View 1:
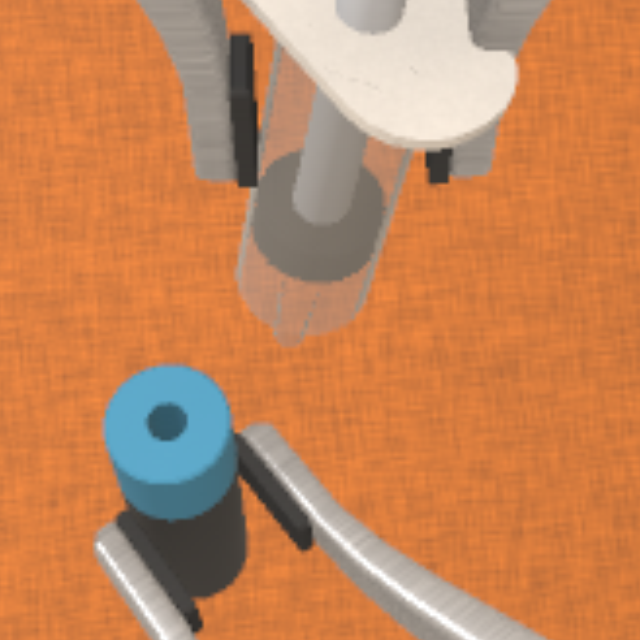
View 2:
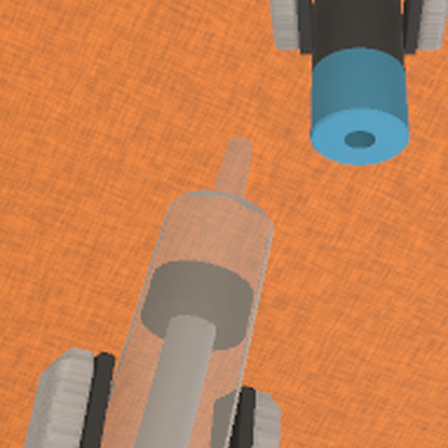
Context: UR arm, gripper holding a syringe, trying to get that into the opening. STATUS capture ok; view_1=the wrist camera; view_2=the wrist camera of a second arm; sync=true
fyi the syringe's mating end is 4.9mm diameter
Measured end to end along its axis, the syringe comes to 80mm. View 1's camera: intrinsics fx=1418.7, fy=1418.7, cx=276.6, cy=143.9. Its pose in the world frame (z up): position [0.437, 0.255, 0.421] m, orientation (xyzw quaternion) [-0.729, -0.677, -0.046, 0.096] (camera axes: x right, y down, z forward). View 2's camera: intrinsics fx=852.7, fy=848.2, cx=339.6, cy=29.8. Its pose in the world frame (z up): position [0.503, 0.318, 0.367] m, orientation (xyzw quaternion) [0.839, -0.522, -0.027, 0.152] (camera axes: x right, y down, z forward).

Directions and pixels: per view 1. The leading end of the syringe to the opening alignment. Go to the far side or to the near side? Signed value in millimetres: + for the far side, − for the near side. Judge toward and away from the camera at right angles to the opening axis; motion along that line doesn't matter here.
-9.6

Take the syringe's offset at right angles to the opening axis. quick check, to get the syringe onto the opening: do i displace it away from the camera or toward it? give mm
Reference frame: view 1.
toward the camera, 9.6 mm

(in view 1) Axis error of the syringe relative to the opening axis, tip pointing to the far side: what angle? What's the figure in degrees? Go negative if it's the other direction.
0

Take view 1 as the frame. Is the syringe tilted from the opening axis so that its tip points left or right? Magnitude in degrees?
Left, 8°
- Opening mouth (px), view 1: (167, 421)
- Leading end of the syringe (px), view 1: (288, 334)
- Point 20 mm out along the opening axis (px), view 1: (151, 351)
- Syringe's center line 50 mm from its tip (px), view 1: (344, 105)
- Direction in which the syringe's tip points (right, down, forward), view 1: [-0.11, 0.59, 0.80]
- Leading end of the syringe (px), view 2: (241, 144)
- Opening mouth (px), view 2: (359, 139)
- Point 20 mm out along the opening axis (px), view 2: (361, 250)
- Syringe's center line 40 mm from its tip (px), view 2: (178, 382)
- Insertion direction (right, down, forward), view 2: [0.00, -0.75, 0.66]
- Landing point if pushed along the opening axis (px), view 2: (241, 140)
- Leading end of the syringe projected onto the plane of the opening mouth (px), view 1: (288, 336)

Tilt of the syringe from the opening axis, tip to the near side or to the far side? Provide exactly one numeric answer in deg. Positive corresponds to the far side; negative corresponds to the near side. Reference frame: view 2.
+3

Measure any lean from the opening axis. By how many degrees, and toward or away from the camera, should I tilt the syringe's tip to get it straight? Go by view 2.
3 degrees, toward the camera.
